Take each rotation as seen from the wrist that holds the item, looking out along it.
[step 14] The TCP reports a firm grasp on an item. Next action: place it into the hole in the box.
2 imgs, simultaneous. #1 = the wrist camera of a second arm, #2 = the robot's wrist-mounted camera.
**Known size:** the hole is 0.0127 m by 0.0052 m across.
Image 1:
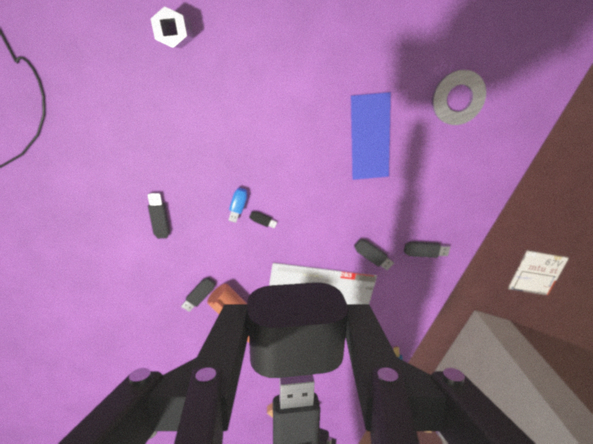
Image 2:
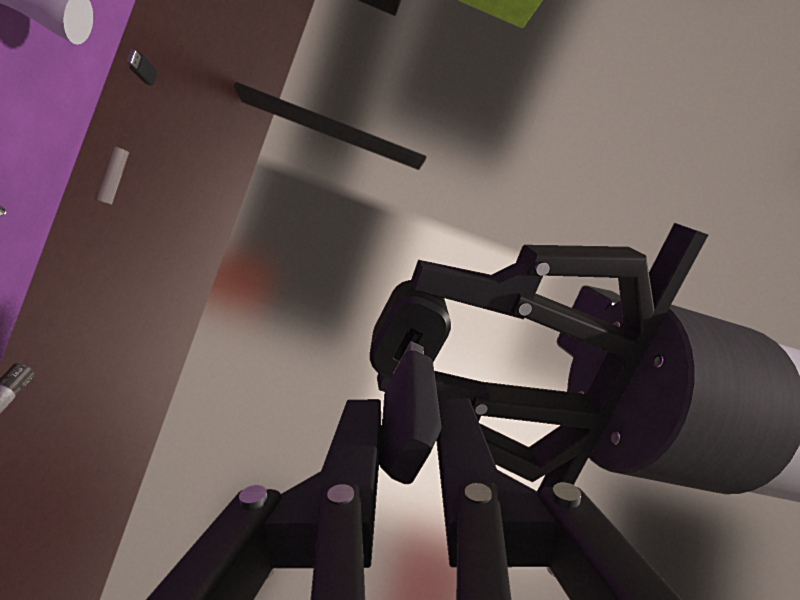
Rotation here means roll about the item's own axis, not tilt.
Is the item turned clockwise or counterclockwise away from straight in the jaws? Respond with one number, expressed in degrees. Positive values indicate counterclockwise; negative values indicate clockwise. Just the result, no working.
-27
